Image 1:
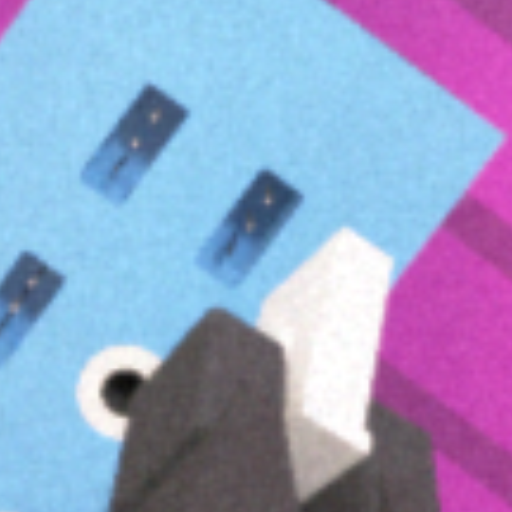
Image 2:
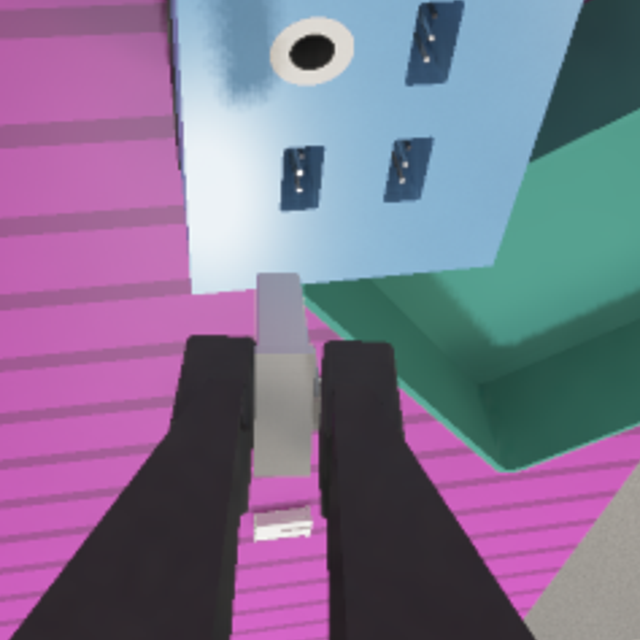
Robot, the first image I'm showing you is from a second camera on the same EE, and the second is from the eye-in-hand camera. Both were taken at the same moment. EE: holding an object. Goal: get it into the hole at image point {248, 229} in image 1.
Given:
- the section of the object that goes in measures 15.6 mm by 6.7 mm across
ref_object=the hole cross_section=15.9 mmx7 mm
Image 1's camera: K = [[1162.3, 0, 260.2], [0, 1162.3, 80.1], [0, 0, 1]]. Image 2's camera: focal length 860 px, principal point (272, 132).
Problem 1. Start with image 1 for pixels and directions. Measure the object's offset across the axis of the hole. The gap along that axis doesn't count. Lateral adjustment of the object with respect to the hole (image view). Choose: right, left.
Left

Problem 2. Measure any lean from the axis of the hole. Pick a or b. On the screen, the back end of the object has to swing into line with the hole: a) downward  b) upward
b

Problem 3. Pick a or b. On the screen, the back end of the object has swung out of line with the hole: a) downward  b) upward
a

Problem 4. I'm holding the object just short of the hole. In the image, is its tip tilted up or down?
Up

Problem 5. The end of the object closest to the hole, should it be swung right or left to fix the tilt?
It should be swung left.

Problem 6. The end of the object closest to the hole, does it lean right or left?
It leans right.

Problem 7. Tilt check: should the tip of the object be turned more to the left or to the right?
left
